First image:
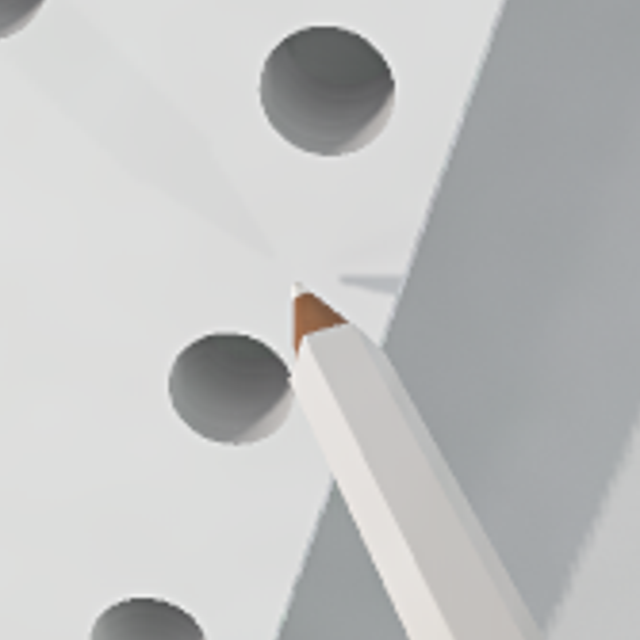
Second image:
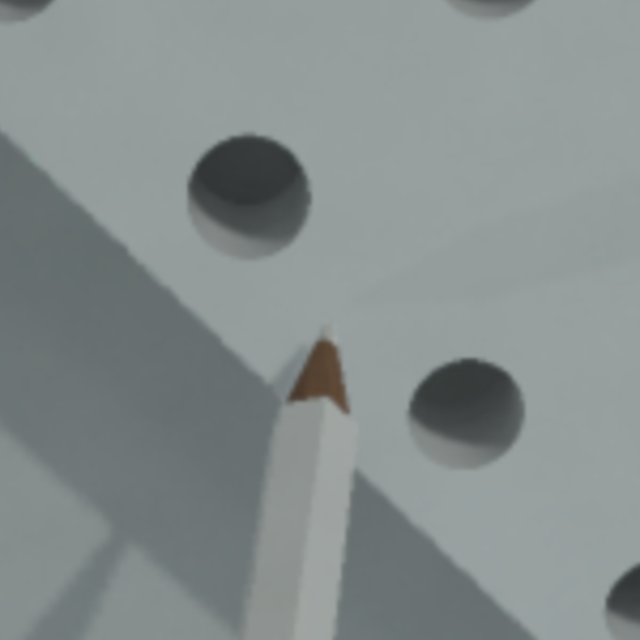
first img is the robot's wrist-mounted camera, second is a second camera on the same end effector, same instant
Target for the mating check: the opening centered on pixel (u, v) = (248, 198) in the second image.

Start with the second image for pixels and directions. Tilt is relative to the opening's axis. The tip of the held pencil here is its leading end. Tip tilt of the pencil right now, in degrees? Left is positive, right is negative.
-8°
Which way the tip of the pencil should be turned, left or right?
It should be turned to the left.
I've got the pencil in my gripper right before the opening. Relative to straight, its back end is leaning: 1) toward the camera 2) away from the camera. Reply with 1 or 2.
2
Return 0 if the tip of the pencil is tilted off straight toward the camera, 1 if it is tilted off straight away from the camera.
0
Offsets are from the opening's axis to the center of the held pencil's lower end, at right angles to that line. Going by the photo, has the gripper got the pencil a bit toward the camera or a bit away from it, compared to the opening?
A bit away from the camera, 13.2 mm.
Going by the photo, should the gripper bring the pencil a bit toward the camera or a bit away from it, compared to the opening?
A bit toward the camera, 13.2 mm.
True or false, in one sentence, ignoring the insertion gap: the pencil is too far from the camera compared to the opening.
True, it is too far from the camera.
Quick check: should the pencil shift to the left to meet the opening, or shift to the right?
It should shift to the left.
